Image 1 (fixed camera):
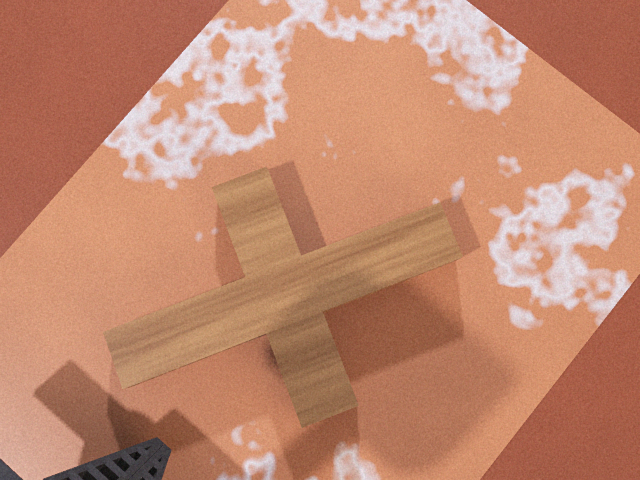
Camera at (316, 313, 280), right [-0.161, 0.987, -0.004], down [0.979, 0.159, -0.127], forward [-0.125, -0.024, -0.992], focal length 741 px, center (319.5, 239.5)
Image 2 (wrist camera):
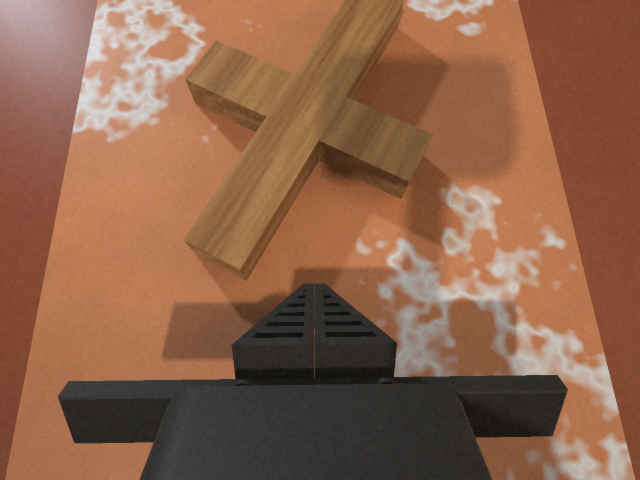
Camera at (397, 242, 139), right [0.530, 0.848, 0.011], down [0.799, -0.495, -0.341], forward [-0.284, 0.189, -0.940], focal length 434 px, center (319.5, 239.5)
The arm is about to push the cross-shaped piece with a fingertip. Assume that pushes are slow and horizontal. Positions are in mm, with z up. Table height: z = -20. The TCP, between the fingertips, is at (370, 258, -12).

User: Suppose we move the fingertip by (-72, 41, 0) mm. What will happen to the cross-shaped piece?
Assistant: It slides along with almost no turn.
